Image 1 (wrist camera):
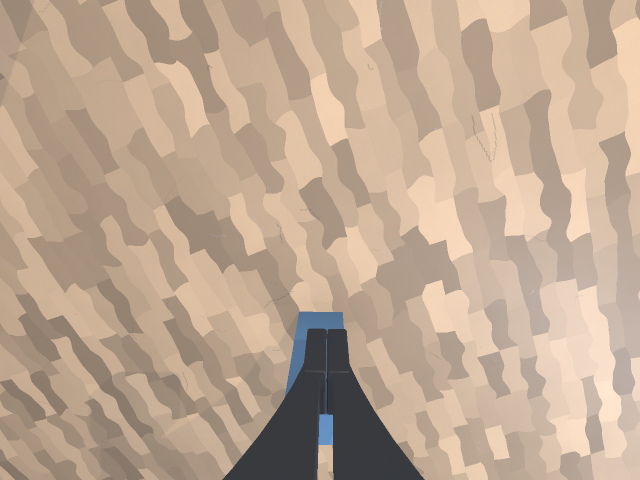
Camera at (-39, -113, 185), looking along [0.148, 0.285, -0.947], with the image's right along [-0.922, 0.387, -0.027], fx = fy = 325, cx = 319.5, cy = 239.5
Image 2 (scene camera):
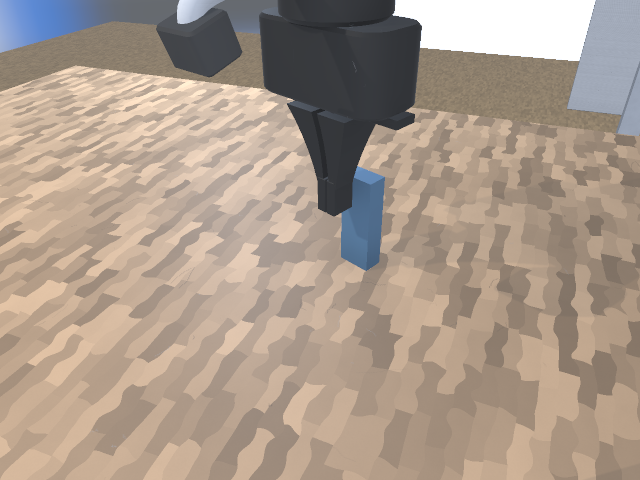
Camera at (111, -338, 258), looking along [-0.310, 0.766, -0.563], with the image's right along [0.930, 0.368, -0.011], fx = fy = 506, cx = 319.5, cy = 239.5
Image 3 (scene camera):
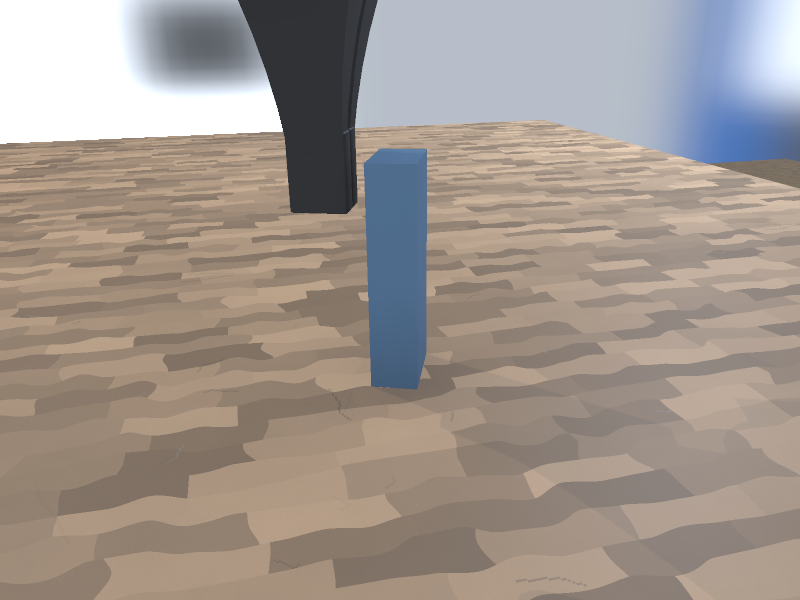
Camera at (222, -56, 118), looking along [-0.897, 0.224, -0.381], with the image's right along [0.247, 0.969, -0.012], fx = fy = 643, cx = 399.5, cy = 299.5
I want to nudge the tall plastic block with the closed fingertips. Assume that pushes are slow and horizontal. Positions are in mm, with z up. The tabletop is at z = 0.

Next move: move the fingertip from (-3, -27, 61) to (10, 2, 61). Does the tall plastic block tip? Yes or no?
Yes
